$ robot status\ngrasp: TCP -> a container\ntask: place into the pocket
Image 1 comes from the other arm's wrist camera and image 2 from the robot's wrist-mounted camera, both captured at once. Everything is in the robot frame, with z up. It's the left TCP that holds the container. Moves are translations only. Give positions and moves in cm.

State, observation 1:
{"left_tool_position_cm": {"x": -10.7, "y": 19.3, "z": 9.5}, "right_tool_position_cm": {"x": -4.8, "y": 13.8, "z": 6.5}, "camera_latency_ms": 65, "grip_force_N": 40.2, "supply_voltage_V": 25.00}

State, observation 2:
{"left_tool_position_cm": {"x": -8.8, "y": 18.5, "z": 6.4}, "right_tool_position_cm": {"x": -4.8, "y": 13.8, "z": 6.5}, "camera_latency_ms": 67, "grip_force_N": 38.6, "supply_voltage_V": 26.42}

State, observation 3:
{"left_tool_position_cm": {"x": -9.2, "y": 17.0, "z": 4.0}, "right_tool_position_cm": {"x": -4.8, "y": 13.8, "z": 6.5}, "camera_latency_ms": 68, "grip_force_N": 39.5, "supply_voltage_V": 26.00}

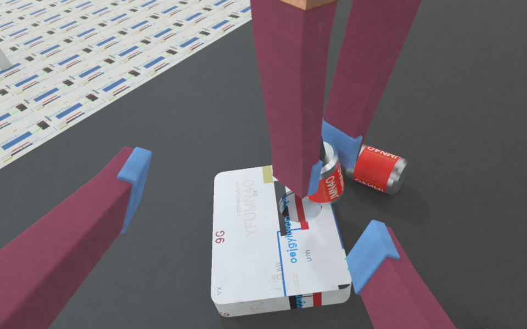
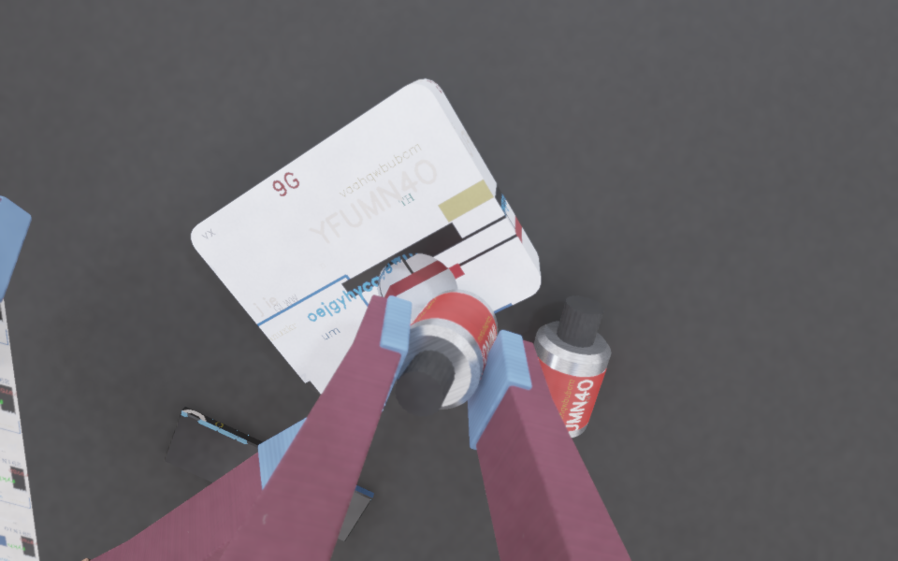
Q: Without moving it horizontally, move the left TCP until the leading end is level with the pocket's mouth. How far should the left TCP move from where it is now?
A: {"x": 0.0, "y": 0.0, "z": -0.2}
